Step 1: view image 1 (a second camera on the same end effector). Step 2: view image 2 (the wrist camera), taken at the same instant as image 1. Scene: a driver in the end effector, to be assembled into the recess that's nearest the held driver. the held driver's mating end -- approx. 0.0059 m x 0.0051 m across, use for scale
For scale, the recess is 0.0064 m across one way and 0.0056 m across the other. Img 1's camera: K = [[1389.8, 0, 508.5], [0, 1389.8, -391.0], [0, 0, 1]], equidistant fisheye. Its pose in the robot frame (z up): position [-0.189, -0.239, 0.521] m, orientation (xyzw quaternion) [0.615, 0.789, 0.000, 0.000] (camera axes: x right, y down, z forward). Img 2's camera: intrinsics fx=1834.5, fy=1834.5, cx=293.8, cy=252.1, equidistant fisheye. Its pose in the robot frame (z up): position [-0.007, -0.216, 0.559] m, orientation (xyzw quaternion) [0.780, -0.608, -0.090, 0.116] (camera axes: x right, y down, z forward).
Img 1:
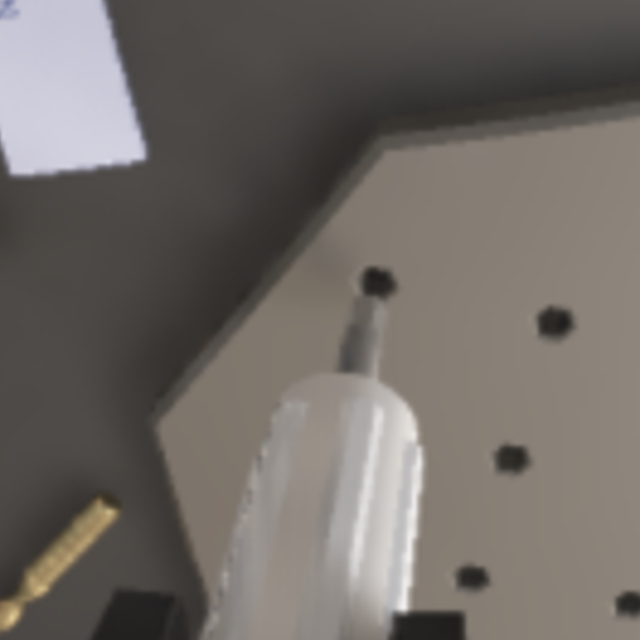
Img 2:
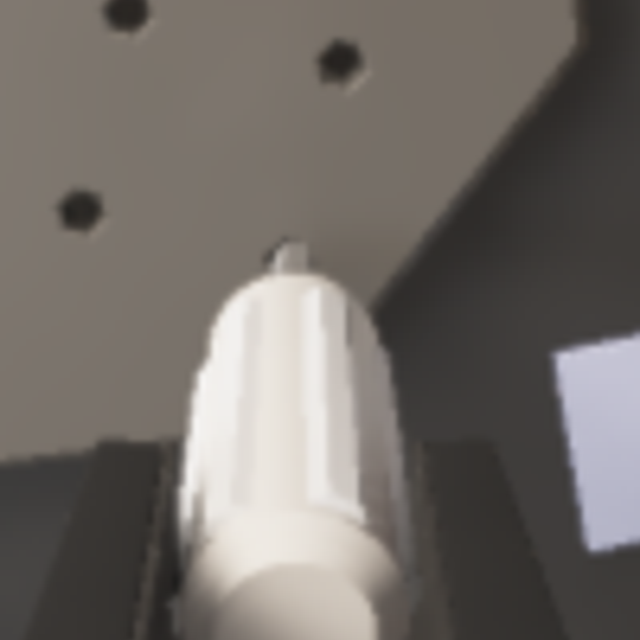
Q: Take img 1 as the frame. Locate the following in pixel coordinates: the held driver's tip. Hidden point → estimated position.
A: [368, 309]
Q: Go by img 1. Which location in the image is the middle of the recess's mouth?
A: [374, 284]
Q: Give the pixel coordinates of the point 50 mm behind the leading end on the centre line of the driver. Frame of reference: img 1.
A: [331, 491]
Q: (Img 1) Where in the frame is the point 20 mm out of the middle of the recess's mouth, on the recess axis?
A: [362, 345]
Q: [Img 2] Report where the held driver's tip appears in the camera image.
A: [294, 262]
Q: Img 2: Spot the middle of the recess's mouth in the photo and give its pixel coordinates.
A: [290, 263]
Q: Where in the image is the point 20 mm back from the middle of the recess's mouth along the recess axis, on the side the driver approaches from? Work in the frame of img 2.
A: [289, 310]
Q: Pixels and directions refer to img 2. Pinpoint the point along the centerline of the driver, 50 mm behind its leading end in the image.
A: [294, 399]
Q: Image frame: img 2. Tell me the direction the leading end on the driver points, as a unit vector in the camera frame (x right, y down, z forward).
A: [0.00, -0.29, 0.96]
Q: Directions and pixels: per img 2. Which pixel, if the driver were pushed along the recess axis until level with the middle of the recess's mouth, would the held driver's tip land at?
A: [294, 251]
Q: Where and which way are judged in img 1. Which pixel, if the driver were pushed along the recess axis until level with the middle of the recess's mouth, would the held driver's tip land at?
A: [371, 294]
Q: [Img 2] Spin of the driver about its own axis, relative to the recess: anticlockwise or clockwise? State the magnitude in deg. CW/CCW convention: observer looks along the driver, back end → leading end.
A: Unclear from this view: somewhere between 7° clockwise and 29° anticlockwise. A closer look or another angle would help.
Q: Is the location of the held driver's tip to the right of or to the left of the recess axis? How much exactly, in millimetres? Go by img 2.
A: right, 1 mm
